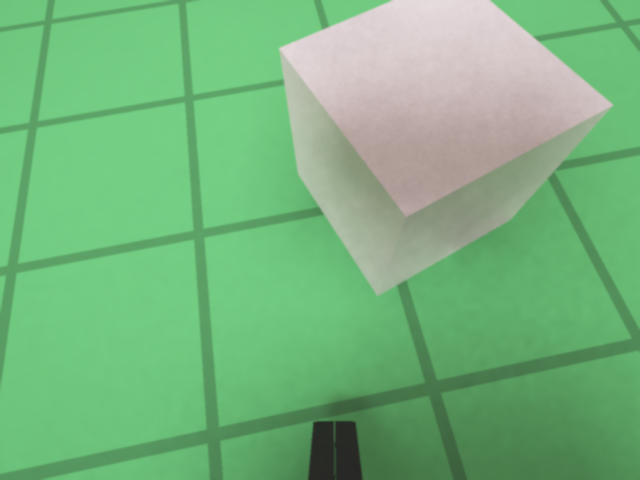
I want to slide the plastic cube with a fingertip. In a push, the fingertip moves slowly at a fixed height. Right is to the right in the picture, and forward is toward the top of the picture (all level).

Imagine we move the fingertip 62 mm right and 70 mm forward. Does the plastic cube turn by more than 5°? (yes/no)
yes
